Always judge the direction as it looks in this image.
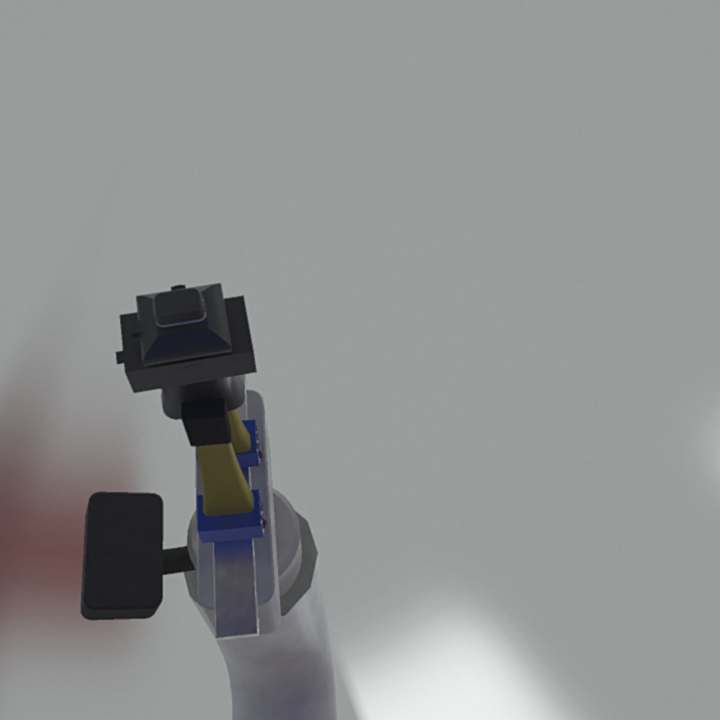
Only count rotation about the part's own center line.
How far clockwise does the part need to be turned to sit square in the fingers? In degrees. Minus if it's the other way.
6
